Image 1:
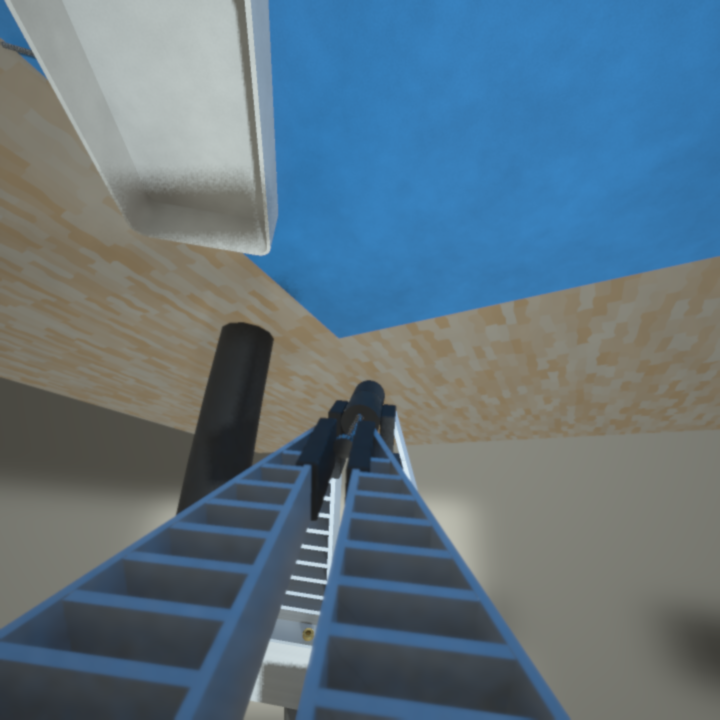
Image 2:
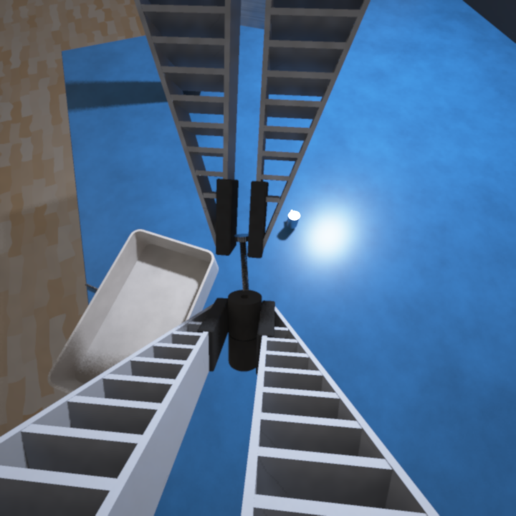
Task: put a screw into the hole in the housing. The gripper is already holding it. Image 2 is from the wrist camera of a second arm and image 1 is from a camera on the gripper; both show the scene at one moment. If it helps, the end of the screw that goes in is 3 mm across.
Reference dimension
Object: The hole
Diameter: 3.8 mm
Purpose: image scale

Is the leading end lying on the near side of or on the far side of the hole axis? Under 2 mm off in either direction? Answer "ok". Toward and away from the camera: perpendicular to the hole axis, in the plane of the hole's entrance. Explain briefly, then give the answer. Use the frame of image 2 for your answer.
Image 2: leading end at [245, 289], hole at [244, 296]
Image 1: leading end at [359, 417], hole at [360, 423]
Let g be the gap along the axis, d the offset away from image 2's camera, and s the offset to the right in image 2
s ≈ 0.3 mm
In image 2 it looks 3.0 mm out along the axis: 0.9 g + 0.44 d = 3.0
In image 1 it looks -1.8 mm out along the axis: 0.42 g - 0.85 d - 0.33 s = -1.8
Solving: g = 1.9 mm, d = 2.9 mm
So: far side

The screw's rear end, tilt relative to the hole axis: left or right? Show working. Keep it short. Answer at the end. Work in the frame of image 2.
Leading end at [245, 289]
20 mm back along its center line: [243, 246]
If it were straight, that would be at [246, 246]
The difference has a component of 3.3 px left
At about 2.37 px/mm, that's 3.3 / 2.37 = 1.4 mm
Its rear end leans asin(1.4 / 20) = 4° that way, so its leading end points right
So: left

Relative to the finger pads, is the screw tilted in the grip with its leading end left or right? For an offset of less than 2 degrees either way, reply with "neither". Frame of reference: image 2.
right

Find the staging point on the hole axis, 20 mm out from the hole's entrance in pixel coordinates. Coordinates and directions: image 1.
[352, 447]

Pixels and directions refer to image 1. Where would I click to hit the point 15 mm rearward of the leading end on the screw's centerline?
[350, 434]

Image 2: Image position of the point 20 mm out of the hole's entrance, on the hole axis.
[245, 252]

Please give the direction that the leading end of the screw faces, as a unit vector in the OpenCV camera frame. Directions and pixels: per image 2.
[0.04, 0.96, 0.29]

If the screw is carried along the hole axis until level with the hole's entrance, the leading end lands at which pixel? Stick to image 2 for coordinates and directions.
[245, 293]

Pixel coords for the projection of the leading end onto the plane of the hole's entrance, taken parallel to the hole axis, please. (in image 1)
[360, 415]
